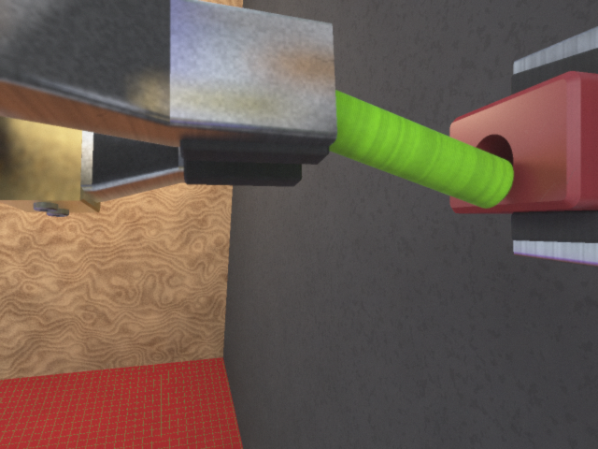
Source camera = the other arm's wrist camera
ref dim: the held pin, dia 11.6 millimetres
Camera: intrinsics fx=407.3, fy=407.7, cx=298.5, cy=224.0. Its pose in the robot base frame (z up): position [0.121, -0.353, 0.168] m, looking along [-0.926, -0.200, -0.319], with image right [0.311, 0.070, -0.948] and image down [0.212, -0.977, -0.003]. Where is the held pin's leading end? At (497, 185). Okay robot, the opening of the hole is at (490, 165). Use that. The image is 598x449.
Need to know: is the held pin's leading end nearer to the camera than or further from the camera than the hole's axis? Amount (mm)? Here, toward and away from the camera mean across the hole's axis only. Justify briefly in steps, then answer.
Tip at (497, 185), hole at (490, 165)
Gap along the axis ≈ 2.2 mm
Pushed straight in, it lands at (505, 185)
Its miss has a component of 17.3 px nearer to the camera
Scale that way ≈ 3.04 px/mm
Offset = 17.3 / 3.04 = 5.7 mm
Final answer: Nearer, 5.7 mm
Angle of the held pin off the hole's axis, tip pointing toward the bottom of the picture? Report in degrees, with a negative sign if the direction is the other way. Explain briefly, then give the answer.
Tip at (497, 185)
30 mm back along its center line: (380, 139)
If it were straight, that would be at (373, 182)
The difference has a component of 42.9 px toward the top of the picture
At about 4.87 px/mm, that's 42.9 / 4.87 = 8.8 mm
Its back end leans asin(8.8 / 30) = 17° that way, so its tip points toward the bottom of the picture
Final answer: 17
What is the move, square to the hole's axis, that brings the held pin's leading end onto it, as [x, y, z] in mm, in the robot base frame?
[-6.0, 4.0, -0.4]
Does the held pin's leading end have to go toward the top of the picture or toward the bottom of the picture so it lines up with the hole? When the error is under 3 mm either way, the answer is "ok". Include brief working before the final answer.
Tip at (497, 185), hole at (490, 165)
Gap along the axis ≈ 2.2 mm
Pushed straight in, it lands at (505, 185)
Its miss has a component of 19.4 px toward the bottom of the picture
Scale that way ≈ 4.35 px/mm
Offset = 19.4 / 4.35 = 4.5 mm
Final answer: Up
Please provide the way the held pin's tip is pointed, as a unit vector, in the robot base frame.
[0.13, -0.27, -0.95]
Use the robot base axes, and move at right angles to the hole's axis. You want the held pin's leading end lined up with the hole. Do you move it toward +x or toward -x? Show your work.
Move toward the bottom of the picture ≈ -4.5 mm, along [0.07, -1.00, -0.01]
Move further from the camera ≈ 5.7 mm, along [-0.99, -0.07, -0.08]
x: -4.5 × 0.07 + 5.7 × -0.99 = -6.0 mm
Final answer: -x
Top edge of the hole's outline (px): (493, 134)
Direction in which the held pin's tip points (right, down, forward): [0.93, 0.30, 0.23]
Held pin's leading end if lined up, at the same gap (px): (482, 165)
